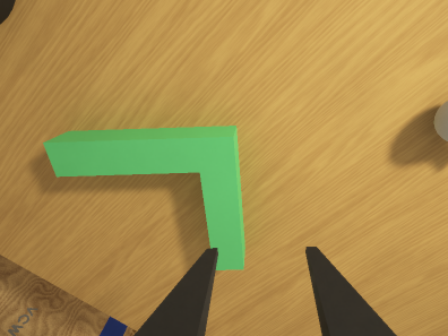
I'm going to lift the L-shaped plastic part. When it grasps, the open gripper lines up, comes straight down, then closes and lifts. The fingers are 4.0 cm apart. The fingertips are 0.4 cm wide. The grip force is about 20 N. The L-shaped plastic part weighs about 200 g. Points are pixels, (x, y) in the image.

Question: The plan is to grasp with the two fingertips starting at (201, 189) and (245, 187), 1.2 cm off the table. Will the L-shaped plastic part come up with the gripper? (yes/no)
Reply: yes
